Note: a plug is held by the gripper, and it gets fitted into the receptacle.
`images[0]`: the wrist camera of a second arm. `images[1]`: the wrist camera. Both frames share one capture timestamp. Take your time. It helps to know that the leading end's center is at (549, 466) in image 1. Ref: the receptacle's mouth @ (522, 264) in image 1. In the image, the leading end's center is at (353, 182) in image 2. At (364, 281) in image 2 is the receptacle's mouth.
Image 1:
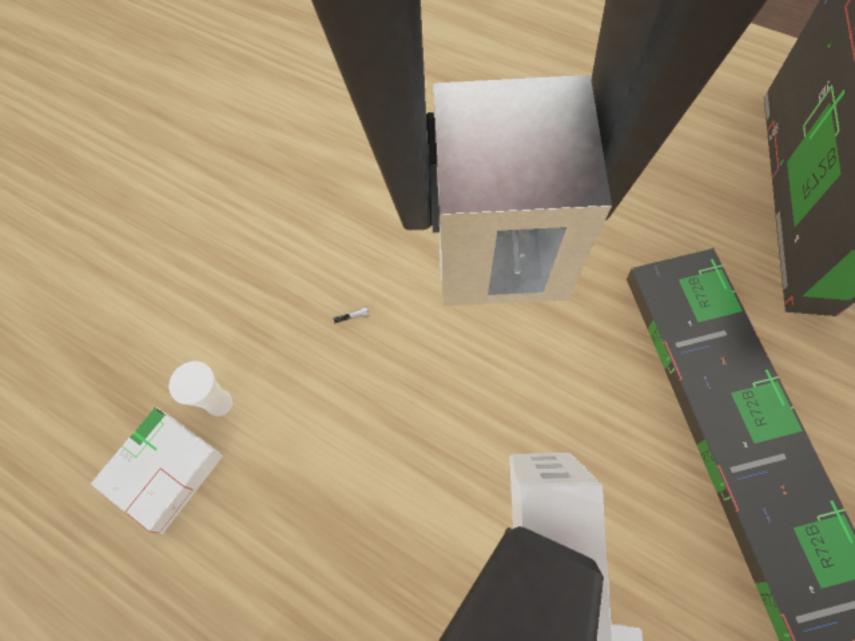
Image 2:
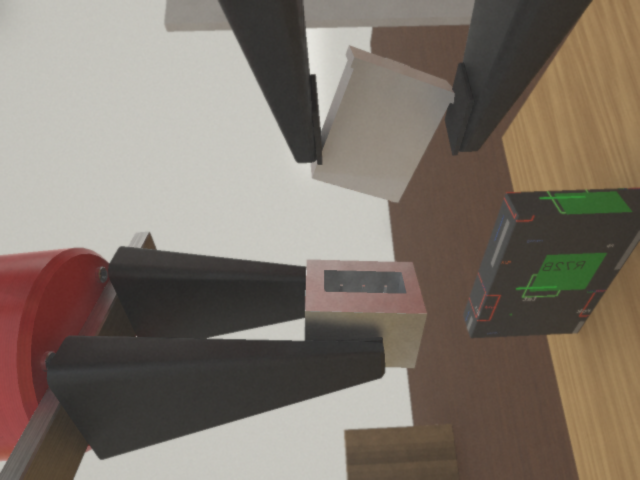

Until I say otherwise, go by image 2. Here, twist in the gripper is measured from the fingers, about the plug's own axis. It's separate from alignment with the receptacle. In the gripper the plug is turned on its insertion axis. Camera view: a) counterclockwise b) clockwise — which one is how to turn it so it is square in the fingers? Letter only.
b

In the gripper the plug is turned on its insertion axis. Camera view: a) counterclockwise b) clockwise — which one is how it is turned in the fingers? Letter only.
a

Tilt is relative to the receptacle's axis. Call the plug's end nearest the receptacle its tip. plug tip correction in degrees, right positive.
17

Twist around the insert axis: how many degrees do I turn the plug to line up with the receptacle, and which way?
3°, clockwise

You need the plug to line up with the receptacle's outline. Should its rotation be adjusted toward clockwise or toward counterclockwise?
It should be adjusted toward clockwise.

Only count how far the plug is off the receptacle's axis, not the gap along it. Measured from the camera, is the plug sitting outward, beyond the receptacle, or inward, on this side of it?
Inward

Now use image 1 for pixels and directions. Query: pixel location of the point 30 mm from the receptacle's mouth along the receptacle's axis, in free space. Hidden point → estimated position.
(544, 473)

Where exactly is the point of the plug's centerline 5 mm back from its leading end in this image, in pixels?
(551, 507)

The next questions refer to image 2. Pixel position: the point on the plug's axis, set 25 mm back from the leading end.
(399, 79)

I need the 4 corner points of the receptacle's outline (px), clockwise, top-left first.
(323, 269), (401, 271), (406, 293), (324, 291)

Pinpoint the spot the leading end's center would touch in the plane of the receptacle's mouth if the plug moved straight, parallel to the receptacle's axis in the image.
(344, 281)

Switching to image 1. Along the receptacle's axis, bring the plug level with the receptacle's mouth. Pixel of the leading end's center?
(525, 248)
